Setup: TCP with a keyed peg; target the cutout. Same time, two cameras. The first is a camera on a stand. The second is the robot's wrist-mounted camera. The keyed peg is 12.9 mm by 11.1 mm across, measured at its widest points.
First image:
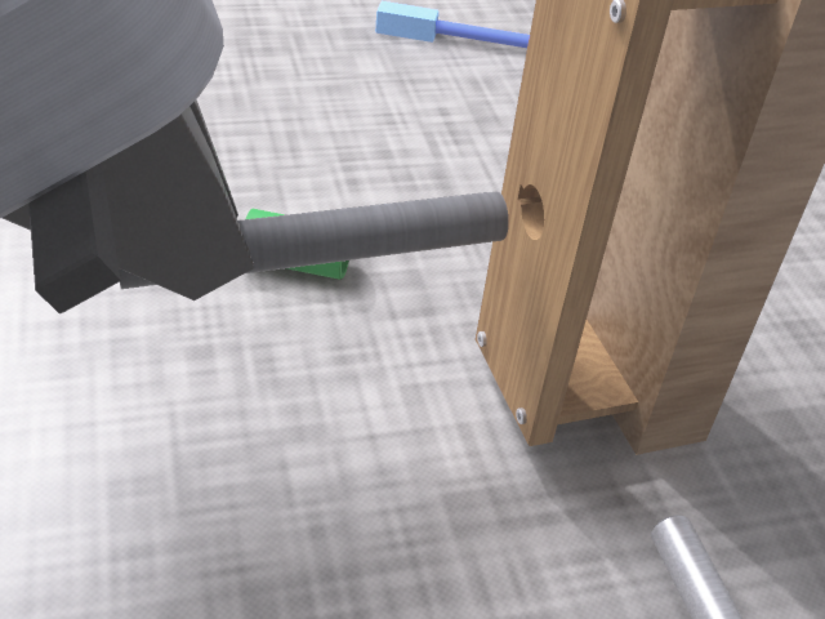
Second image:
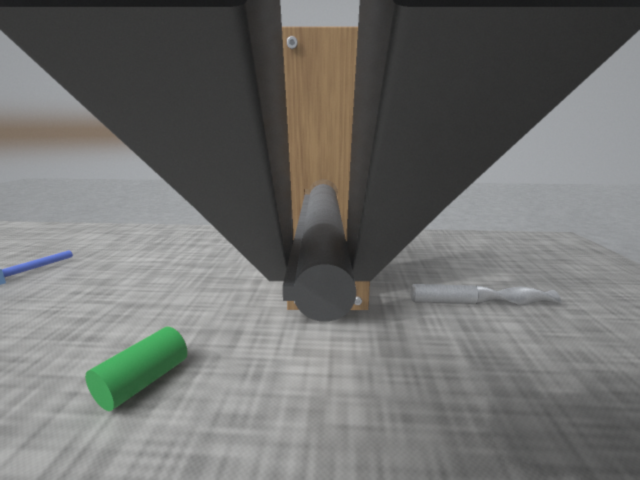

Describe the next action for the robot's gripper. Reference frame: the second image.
It's lined up and straight, so push it straight in.
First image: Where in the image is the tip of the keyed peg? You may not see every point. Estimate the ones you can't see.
(499, 216)
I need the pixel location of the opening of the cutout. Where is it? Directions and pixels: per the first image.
(532, 212)
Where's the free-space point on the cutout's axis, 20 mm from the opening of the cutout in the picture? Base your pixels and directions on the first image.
(449, 222)
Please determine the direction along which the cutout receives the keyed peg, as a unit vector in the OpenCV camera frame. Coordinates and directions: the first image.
[0.95, -0.14, 0.28]
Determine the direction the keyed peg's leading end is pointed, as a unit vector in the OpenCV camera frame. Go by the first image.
[0.95, -0.14, 0.28]
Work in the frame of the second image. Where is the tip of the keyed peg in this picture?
(323, 197)
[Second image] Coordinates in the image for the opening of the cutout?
(323, 194)
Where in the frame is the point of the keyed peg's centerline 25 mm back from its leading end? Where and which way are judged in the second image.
(323, 212)
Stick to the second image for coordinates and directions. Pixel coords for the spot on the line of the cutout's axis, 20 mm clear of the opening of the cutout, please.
(323, 204)
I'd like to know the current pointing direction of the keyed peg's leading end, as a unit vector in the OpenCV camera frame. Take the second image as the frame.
[0.01, -0.32, 0.95]
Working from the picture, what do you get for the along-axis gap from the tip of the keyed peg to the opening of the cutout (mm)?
8.1 mm
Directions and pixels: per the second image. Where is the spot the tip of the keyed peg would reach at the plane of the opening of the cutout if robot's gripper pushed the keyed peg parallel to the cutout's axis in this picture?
(322, 194)
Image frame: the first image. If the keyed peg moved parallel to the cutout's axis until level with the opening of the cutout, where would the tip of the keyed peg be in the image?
(532, 211)
